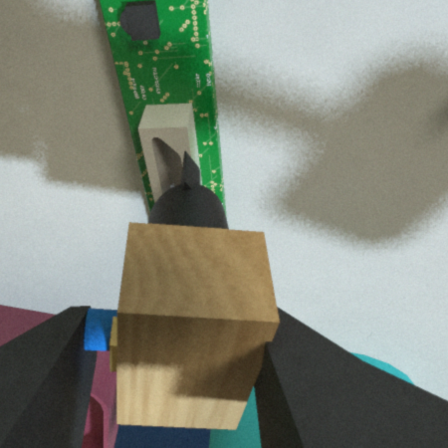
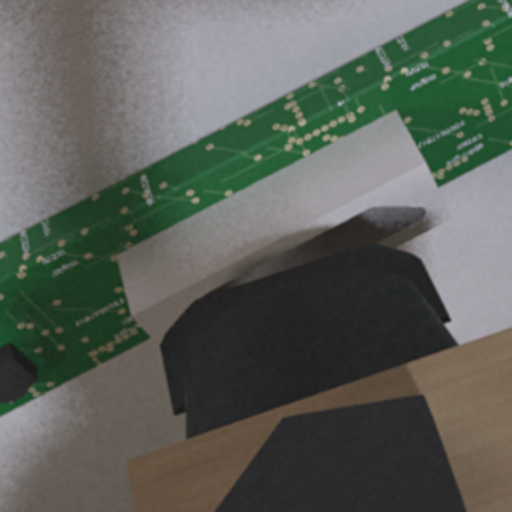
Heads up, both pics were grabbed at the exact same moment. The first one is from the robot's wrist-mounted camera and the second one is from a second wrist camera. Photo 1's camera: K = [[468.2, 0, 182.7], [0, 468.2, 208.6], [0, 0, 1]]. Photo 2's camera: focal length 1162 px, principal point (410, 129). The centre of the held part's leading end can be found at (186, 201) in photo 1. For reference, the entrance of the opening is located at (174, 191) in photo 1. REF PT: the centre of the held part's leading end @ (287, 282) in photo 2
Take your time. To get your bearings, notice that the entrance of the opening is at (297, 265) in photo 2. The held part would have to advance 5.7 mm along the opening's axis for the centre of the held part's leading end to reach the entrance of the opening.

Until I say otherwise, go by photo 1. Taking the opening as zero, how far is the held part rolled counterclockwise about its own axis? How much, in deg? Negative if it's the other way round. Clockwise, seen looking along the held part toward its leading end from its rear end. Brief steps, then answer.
Across its leading end, its midline runs from (178, 200) to (194, 202)
Matched to the opening, that would run from (178, 202) to (194, 200)
So it's rolled about 13° clockwise
Answer: -13
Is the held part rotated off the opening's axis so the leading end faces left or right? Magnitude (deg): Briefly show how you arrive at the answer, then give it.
Leading end at (186, 201)
50 mm back along its center line: (186, 371)
If it were straight, that would be at (156, 372)
The difference has a component of 28.6 px right
At about 5.1 px/mm, that's 28.6 / 5.1 = 5.6 mm
Its rear end leans asin(5.6 / 50) = 6° that way, so its leading end points left
Answer: left, 6 deg
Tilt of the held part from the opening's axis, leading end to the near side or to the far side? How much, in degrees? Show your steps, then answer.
Leading end at (186, 201)
50 mm back along its center line: (186, 371)
If it were straight, that would be at (156, 372)
The difference has a component of 5.0 px to the near side
At about 2.43 px/mm, that's 5.0 / 2.43 = 2.1 mm
Its rear end leans asin(2.1 / 50) = 2° that way, so its leading end points to the far side
Answer: far side, 2 deg
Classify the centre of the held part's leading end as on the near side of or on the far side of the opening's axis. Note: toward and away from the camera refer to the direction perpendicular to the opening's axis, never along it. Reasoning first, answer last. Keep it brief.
Photo 1: leading end at (186, 201), opening at (174, 191)
Photo 2: leading end at (287, 282), opening at (297, 265)
Let g be the gap along the axis, d the offset away from photo 1's camera, and s the offset to the right in photo 1
s ≈ 3.9 mm
In photo 1 it looks 1.9 mm out along the axis: 0.67 g + 0.74 d - 0.02 s = 1.9
In photo 2 it looks -2.0 mm across the axis (right is positive): 0.99 d + 0.13 s = -2.0
Solving: g = 5.7 mm, d = -2.5 mm
Answer: near side
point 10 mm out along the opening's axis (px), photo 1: (169, 216)
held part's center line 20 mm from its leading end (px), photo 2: (325, 394)
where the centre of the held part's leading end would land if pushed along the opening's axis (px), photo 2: (275, 252)
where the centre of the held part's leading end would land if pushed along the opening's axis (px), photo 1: (188, 187)
